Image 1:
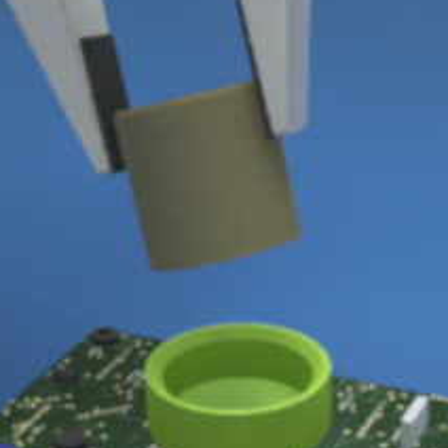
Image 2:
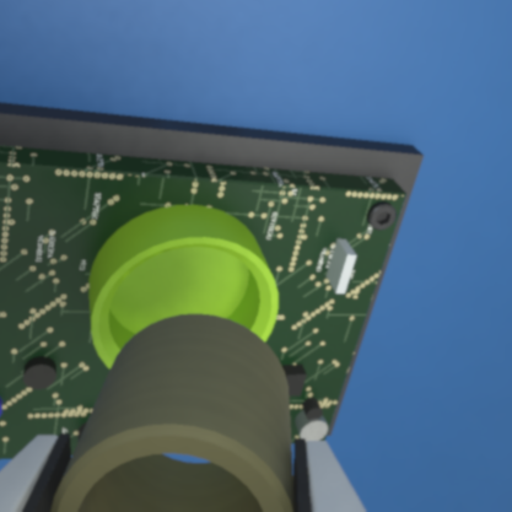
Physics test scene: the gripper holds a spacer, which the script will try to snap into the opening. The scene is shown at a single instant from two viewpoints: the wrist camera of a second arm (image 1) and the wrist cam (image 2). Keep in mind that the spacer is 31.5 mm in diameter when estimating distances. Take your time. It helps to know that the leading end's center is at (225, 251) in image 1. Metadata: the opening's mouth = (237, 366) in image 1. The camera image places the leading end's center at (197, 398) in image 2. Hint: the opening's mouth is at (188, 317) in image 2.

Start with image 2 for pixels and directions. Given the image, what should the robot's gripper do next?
Swing the spacer's tail end 12.8° right and 16.5° away from the camera, pivoting on its leading end. Shift the spacer 2 mm right and 3 mm away from the camera. Then slide it straight in.
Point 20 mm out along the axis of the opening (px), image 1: (234, 279)
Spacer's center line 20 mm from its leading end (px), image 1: (203, 154)
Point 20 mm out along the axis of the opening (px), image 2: (206, 388)
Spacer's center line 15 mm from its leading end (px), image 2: (187, 455)
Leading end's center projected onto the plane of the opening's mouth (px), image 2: (176, 308)
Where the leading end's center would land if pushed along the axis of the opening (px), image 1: (229, 358)
